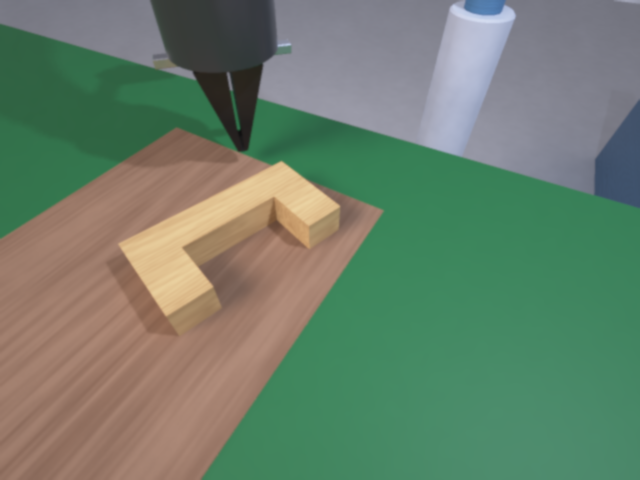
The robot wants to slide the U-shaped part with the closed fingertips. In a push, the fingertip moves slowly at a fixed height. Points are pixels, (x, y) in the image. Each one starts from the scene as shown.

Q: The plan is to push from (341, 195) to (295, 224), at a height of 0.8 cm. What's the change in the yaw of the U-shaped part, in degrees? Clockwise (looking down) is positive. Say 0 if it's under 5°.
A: 10

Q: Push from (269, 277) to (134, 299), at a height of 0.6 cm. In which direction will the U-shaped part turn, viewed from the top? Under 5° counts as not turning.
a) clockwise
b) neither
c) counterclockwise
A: a

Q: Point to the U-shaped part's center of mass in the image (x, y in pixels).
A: (232, 230)

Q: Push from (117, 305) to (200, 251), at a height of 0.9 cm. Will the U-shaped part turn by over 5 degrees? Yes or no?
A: No

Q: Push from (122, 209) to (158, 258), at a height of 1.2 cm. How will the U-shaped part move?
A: It slides, and turns counterclockwise by about 15° (seen from above).

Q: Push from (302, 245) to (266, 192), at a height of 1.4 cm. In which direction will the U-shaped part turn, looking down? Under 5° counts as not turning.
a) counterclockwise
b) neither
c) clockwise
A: a

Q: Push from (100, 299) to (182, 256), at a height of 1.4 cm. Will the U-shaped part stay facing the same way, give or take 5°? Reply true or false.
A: true

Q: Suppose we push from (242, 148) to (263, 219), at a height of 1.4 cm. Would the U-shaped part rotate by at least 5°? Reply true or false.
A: true

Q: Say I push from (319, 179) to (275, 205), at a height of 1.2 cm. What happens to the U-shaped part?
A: It slides along with almost no turn.

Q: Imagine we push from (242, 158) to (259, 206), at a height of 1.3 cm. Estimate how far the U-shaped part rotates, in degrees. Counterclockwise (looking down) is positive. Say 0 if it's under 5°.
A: -19

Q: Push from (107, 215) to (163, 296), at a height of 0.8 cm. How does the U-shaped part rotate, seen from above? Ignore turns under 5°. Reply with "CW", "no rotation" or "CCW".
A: CCW

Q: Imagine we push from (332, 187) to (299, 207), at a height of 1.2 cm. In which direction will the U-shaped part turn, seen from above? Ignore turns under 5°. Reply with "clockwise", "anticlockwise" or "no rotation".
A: no rotation

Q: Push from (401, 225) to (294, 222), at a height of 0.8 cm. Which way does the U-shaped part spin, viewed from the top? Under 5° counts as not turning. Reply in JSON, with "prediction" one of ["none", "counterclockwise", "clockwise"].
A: {"prediction": "counterclockwise"}

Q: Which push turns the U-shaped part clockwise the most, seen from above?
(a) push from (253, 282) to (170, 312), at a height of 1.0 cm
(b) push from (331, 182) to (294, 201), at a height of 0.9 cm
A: (a)

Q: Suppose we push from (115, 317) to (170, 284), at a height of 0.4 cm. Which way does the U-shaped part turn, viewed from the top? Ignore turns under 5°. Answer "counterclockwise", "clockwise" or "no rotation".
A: no rotation

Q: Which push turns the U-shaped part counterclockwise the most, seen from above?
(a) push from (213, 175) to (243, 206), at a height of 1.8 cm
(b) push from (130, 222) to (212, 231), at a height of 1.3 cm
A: (b)
